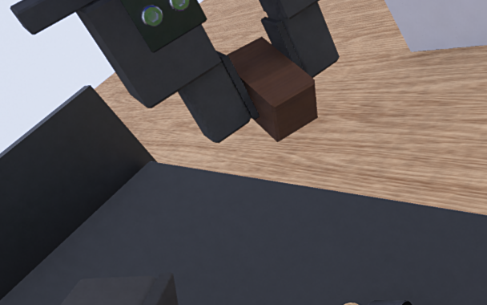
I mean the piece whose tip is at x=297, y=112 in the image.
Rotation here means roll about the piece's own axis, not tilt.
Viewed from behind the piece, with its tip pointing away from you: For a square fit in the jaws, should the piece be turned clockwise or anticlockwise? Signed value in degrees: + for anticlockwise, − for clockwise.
-6

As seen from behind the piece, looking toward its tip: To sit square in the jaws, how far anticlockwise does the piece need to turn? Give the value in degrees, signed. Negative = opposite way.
-6
